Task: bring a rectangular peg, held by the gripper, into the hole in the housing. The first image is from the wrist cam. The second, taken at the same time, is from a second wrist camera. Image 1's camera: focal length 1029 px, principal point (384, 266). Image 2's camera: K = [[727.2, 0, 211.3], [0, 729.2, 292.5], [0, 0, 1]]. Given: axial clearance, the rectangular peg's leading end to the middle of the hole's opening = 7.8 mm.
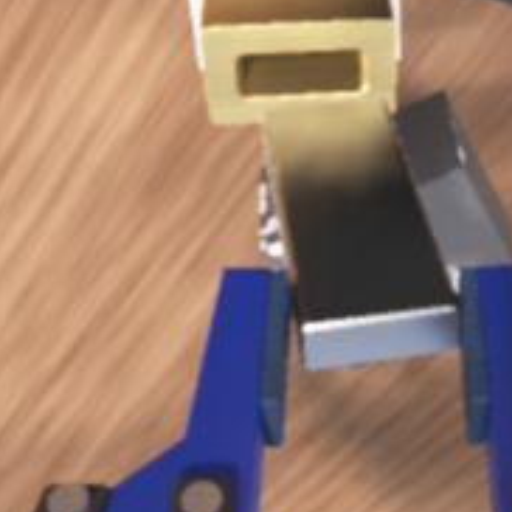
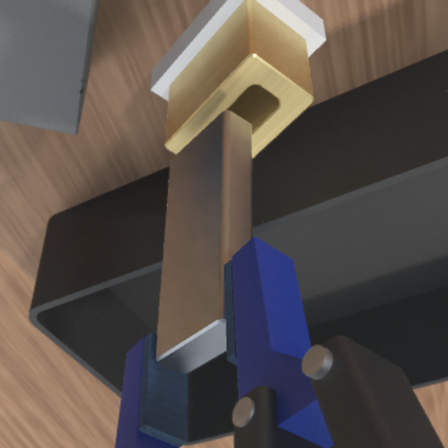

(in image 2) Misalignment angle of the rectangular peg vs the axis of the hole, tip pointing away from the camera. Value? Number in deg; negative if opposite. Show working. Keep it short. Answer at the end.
If it were straight, the rectangular peg would be seen about 39° from end-on
It's seen about 45° from end-on
Its tail end leans 45 - 39 = 6° away from the camera, so its tip points toward the camera
Answer: -6

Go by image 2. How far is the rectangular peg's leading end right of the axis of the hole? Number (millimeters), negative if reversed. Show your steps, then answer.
Tip at (210, 143), hole at (237, 124)
Gap along the axis ≈ 7.8 mm
Pushed straight in, it lands at (210, 123)
Its miss has a component of 27.0 px left
Scale that way ≈ 4.05 px/mm
Offset = 27.0 / 4.05 = 6.7 mm
Answer: -6.7

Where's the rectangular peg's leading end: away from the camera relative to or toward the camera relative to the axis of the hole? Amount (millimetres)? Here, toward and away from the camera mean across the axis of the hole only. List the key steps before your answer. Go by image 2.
Image 2: tip at (210, 143), hole at (237, 124)
Image 1: tip at (325, 124), hole at (300, 75)
Let g be the gap along the axis, d the offset away from image 2's camera, and s the offset to the right in image 2
s ≈ -6.7 mm
In image 2 it looks 4.2 mm out along the axis: 0.61 g + 0.79 d + 0.02 s = 4.2
In image 1 it looks 8.8 mm out along the axis: 0.54 g - 0.54 d - 0.65 s = 8.8
Solving: g = 7.7 mm, d = -0.5 mm
Answer: Toward, 0.5 mm

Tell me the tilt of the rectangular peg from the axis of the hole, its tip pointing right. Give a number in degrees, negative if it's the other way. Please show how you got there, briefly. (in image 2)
Tip at (210, 143)
50 mm back along its center line: (203, 322)
If it were straight, that would be at (208, 307)
The difference has a component of 5.6 px left
At about 5.02 px/mm, that's 5.6 / 5.02 = 1.1 mm
Its tail end leans asin(1.1 / 50) = 1° that way, so its tip points right
Answer: 1
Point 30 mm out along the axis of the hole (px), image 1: (306, 177)
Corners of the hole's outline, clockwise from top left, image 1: (233, 56), (364, 49), (365, 93), (238, 99)
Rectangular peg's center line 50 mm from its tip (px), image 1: (374, 310)
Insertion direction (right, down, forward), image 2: [0.00, -0.77, 0.63]
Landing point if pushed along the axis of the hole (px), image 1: (323, 99)
